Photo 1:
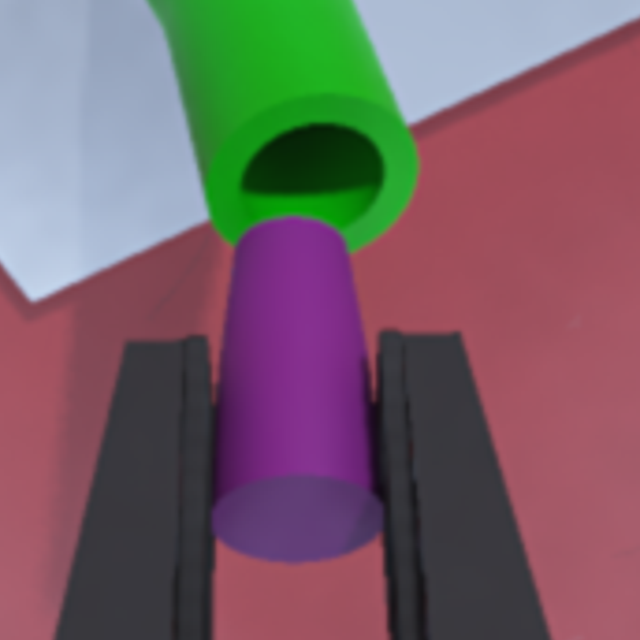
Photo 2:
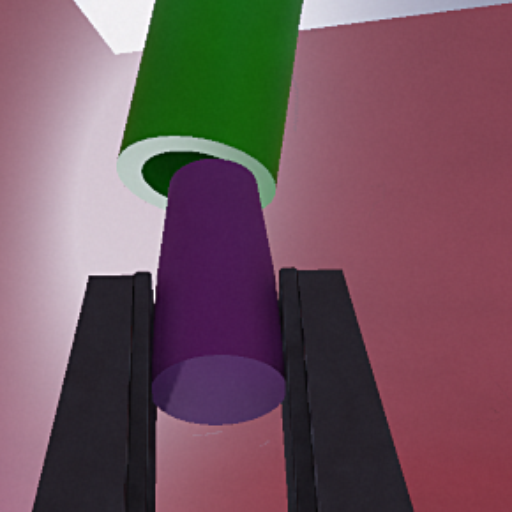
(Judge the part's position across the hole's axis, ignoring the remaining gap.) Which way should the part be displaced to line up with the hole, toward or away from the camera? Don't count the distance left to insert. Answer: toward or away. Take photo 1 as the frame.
toward
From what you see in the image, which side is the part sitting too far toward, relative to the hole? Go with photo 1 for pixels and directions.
The left
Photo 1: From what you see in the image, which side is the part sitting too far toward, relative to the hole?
The left
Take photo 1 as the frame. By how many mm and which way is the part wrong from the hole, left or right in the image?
3.9 mm left
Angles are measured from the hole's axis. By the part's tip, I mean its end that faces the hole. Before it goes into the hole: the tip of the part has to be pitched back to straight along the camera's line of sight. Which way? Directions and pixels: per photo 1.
Away from the lens
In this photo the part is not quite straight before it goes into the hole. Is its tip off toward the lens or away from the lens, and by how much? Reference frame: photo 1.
Toward the lens, 7.7°
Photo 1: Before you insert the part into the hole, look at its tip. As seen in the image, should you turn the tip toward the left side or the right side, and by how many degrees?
The left side, 11.9 degrees
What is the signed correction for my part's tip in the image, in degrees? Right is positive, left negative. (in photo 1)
-11.9°
